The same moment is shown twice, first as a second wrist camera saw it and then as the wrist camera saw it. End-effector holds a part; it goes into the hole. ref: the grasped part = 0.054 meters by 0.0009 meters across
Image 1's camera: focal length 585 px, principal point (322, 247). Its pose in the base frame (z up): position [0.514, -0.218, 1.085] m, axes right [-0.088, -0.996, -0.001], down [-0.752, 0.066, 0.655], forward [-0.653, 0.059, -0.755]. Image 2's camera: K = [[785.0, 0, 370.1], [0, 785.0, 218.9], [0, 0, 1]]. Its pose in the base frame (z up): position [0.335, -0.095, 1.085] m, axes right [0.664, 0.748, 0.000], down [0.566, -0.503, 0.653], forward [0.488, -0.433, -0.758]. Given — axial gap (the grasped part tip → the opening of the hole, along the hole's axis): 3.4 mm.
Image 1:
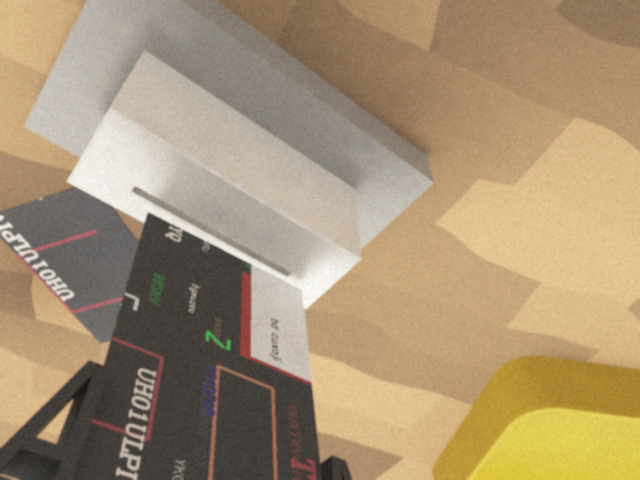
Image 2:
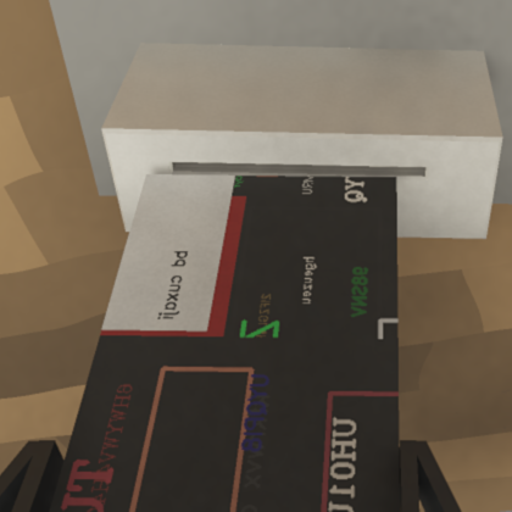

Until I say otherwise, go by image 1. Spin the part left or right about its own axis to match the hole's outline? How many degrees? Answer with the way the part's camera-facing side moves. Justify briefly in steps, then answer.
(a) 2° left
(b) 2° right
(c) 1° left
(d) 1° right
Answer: Across its tip, its midline runs from (152, 214) to (297, 288)
Matched to the hole, that would run from (153, 212) to (296, 289)
So it's rolled about 2° left
Final answer: b
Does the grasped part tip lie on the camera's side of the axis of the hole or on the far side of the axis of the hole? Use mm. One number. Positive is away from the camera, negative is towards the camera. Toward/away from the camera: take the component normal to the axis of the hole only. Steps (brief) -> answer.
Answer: Image 1: tip at (229, 253), hole at (216, 235)
Image 2: tip at (271, 176), hole at (299, 170)
Let g be the gap along the axis, d the offset away from image 1's camera, and s the offset to the right in image 1
s ≈ 4.9 mm
In image 1 it looks 4.5 mm out along the axis: 0.65 g + 0.76 d - 0.02 s = 4.5
In image 2 it looks 1.9 mm out along the axis: 0.61 g - 0.68 d + 0.4 s = 1.9
Solving: g = 3.4 mm, d = 3.1 mm
Final answer: 3.1
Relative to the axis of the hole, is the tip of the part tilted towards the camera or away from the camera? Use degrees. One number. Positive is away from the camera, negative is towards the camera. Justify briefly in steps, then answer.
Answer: If it were straight, the part would be seen about 42° from end-on
It's seen about 36° from end-on
Its tail end leans 42 - 36 = 6° towards the camera, so its tip points away from the camera
Final answer: 6
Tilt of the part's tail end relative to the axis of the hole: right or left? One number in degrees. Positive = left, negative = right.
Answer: -4
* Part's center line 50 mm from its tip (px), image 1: (221, 376)
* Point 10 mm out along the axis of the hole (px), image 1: (211, 257)
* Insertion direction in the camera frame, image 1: [0.00, -0.66, 0.76]
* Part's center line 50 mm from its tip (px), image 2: (242, 382)
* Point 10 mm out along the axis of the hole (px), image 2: (296, 199)
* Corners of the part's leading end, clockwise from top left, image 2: (152, 173), (390, 176), (390, 179), (153, 176)
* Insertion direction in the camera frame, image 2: [0.00, -0.65, 0.76]
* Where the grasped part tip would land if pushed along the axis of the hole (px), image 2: (273, 167)
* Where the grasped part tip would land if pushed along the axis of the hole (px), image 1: (230, 246)
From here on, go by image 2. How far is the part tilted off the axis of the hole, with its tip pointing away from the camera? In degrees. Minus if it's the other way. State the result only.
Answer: -8
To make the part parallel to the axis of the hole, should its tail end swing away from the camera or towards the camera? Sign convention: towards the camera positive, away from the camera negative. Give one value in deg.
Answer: 8
